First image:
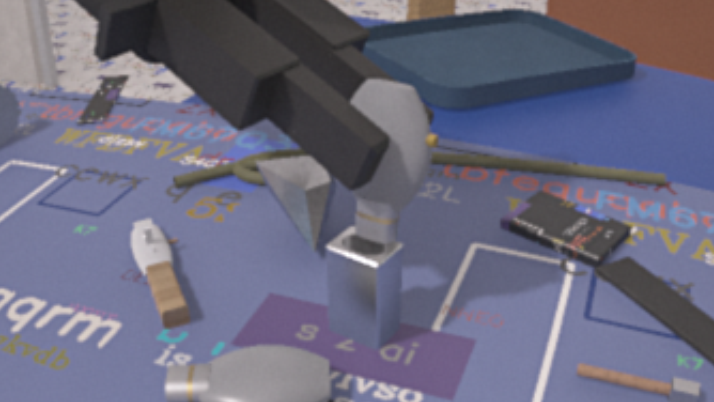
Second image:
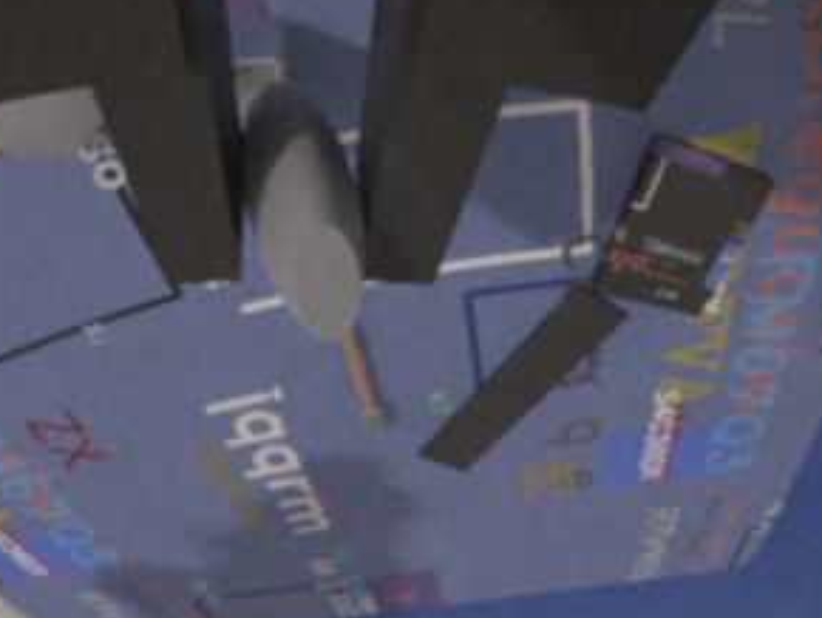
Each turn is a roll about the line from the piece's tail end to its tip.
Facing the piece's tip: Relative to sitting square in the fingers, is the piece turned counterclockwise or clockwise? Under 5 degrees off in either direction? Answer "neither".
clockwise
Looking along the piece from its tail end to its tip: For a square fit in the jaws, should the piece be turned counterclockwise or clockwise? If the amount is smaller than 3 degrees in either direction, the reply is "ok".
clockwise
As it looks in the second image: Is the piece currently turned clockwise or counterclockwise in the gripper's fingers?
counterclockwise
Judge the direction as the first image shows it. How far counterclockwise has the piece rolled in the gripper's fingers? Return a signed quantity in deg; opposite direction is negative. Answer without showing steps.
7
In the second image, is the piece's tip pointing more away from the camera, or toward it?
away
